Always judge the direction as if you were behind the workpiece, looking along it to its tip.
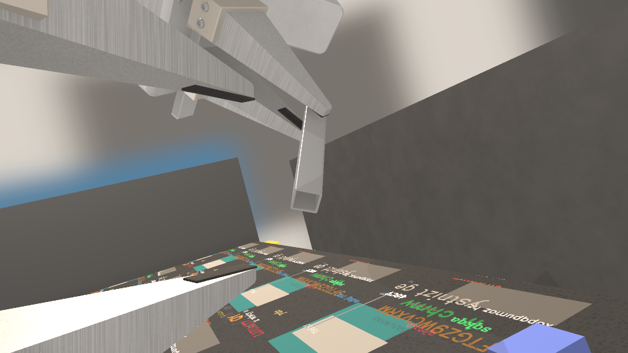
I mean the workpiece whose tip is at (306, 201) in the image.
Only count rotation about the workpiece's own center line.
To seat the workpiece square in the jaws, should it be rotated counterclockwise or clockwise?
Counterclockwise
